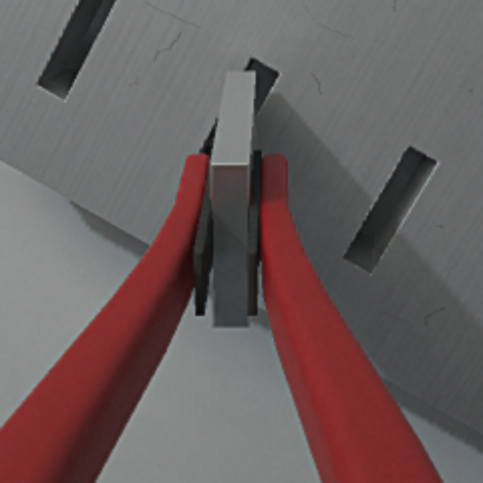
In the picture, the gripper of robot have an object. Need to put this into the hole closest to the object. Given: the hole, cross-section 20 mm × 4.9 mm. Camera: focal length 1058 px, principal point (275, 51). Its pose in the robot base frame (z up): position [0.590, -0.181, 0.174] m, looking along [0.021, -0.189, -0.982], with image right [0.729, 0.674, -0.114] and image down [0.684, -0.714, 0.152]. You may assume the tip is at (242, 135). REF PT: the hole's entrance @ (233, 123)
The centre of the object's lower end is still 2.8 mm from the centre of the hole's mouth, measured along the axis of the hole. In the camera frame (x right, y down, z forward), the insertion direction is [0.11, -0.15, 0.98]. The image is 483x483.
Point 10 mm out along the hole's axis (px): (222, 138)
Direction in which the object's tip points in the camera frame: [0.00, -0.22, 0.97]
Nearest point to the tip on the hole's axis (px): (230, 127)
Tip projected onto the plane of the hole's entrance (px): (244, 130)

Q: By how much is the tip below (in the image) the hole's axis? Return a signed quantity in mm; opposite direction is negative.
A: 1.1

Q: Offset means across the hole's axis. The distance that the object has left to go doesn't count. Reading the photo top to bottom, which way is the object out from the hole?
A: Toward the bottom

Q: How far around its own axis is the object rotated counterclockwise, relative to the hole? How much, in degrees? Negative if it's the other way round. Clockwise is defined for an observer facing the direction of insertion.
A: 28

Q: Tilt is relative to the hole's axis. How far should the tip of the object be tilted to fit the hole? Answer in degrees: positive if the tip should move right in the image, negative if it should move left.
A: +7°

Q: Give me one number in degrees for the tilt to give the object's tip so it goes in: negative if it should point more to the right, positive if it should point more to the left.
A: -7°

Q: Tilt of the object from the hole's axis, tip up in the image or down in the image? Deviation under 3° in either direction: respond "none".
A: Up

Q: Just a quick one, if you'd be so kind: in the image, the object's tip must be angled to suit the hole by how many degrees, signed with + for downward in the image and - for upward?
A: +4°

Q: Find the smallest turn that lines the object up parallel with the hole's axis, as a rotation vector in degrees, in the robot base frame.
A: [1, -8, 0]

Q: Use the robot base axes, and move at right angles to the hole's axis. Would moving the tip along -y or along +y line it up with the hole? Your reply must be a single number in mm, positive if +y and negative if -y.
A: -0.3

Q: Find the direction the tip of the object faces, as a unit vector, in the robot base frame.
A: [-0.13, -0.03, -0.99]
